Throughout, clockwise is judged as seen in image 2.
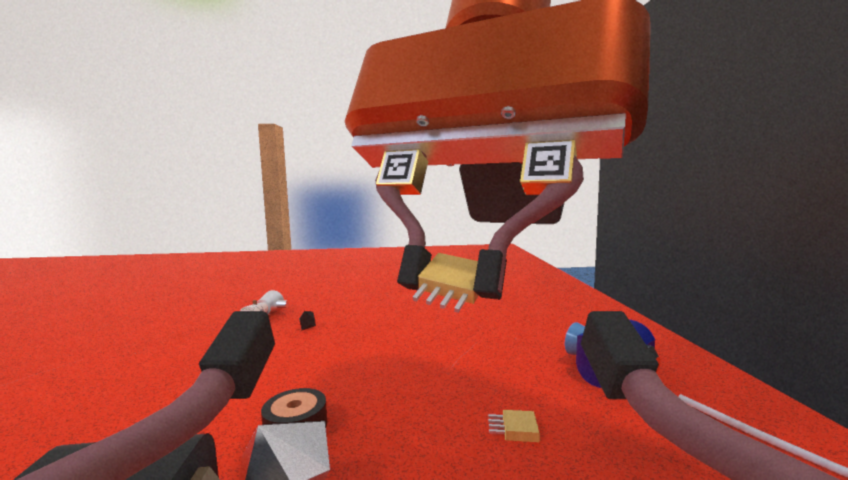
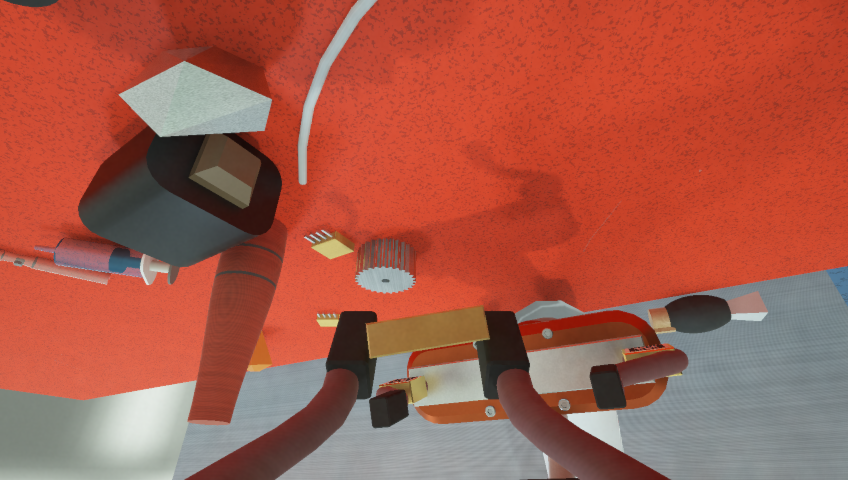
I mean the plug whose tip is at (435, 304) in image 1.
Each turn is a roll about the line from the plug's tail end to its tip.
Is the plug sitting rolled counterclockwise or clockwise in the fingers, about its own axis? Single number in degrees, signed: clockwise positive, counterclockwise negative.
-9
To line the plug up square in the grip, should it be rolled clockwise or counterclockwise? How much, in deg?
9° clockwise
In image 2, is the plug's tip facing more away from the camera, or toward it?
away
